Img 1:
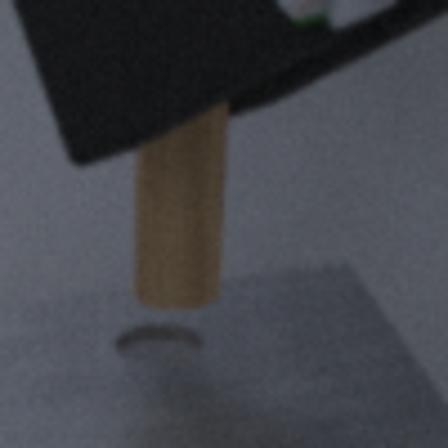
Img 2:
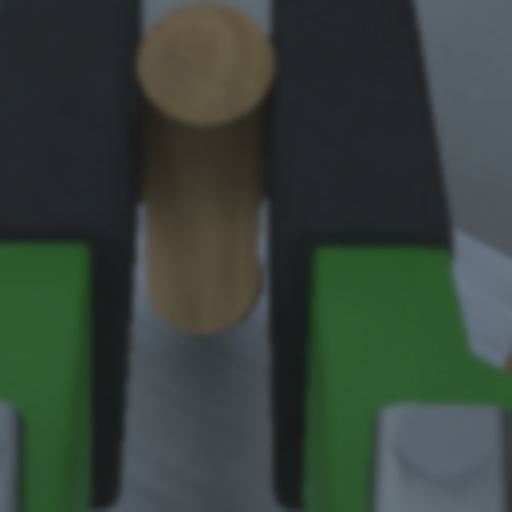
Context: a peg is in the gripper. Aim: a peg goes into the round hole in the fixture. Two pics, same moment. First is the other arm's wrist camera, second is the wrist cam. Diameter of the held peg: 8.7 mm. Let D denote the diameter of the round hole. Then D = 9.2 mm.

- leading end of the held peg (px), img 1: [176, 292]
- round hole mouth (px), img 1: [159, 343]
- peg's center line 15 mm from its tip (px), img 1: [181, 147]
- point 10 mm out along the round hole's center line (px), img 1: [160, 254]
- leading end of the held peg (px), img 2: [201, 279]
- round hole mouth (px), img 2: [208, 277]
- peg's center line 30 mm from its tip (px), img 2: [205, 105]
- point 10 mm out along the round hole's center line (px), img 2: [204, 229]
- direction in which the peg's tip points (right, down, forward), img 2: [-0.04, 0.60, 0.80]
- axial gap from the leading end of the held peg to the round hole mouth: 7 mm
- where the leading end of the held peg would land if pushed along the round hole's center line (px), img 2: [204, 310]
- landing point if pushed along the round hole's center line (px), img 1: [175, 353]
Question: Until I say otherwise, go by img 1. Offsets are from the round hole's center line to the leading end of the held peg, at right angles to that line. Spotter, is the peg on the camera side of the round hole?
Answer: Yes
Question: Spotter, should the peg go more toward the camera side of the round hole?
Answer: No
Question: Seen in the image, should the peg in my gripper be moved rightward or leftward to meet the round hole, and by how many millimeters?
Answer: Leftward, 2 mm
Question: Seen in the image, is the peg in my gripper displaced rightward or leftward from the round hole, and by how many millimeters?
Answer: Rightward, 2 mm
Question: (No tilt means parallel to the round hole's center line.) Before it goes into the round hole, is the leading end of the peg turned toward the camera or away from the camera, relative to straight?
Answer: toward
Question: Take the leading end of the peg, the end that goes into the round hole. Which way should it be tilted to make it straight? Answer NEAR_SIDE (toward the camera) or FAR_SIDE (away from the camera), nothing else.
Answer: FAR_SIDE
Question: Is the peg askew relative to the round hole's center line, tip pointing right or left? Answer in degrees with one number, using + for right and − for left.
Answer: -1
